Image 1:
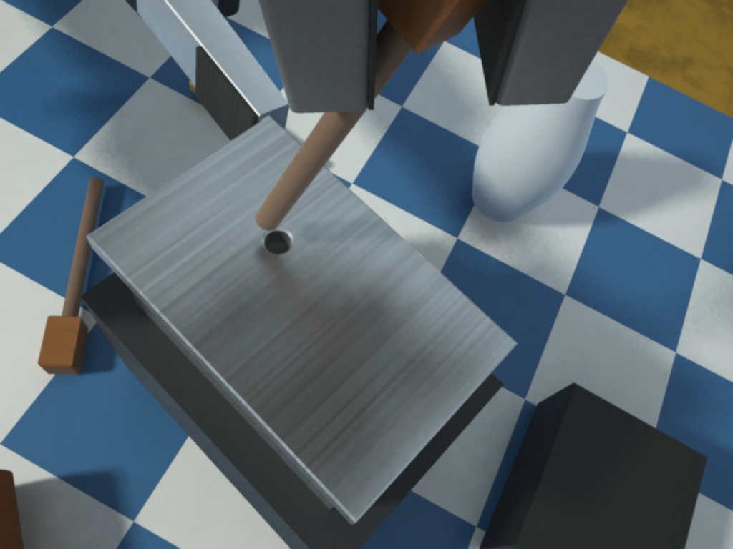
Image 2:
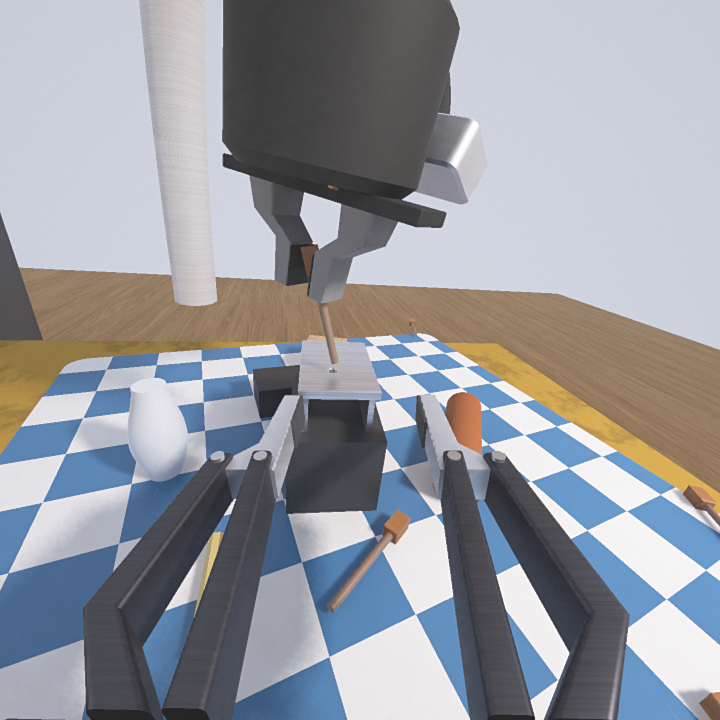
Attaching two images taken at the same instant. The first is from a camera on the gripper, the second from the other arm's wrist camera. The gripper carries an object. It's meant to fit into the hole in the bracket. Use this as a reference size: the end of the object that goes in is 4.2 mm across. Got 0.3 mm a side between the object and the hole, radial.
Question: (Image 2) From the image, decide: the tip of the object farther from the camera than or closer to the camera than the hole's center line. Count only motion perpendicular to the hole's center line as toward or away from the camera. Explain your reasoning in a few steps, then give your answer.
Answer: Image 2: leading end at (335, 362), hole at (332, 370)
Image 1: leading end at (267, 219), hole at (277, 241)
Let g be the gap along the axis, d the offset away from image 2's camera, and s the offset to the right in image 2
s ≈ 0.9 mm
In image 2 it looks 4.1 mm out along the axis: 0.89 g + 0.46 d = 4.1
In image 1 it looks 3.5 mm out along the axis: 0.47 g - 0.67 d - 0.58 s = 3.5
Solving: g = 5.7 mm, d = -2.0 mm
Final answer: Closer

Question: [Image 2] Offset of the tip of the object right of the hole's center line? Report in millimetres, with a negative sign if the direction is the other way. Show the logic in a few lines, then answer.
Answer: Leading end at (335, 362), hole at (332, 370)
Gap along the axis ≈ 5.6 mm
Pushed straight in, it lands at (334, 372)
Its miss has a component of 1.7 px right
Scale that way ≈ 1.85 px/mm
Offset = 1.7 / 1.85 = 0.9 mm
Final answer: 0.9

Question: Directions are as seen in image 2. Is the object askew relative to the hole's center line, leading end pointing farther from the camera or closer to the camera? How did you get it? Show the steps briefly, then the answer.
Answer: If it were straight, the object would be seen about 64° from end-on
It's seen about 76° from end-on
Its top leans 76 - 64 = 12° farther from the camera, so its leading end points closer to the camera
Final answer: Closer
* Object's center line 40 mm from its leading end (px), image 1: (385, 54)
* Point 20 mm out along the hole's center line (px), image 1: (281, 176)
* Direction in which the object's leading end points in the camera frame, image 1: [-0.47, 0.41, 0.78]
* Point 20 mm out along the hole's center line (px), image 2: (335, 336)
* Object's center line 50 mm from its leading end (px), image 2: (314, 267)
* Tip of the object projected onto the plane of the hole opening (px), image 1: (266, 235)
